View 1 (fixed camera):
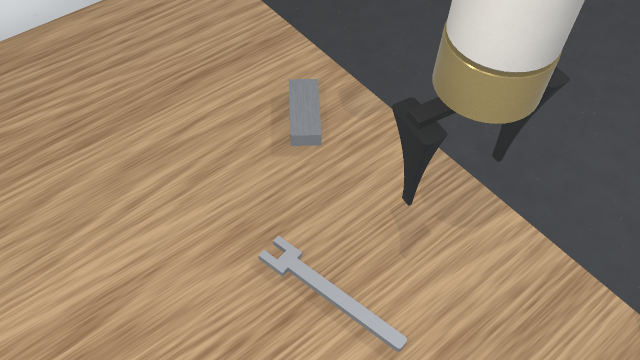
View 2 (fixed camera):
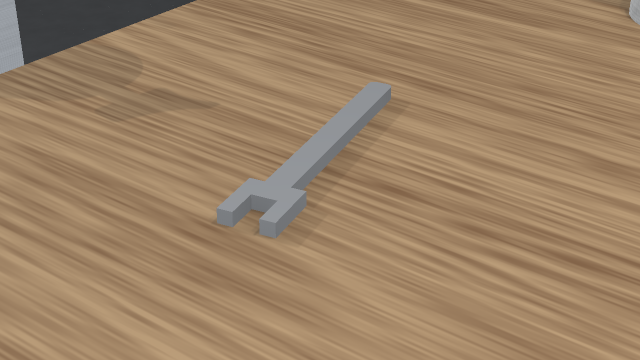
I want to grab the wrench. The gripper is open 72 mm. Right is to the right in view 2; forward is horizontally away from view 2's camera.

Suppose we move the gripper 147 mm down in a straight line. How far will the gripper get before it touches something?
All the way
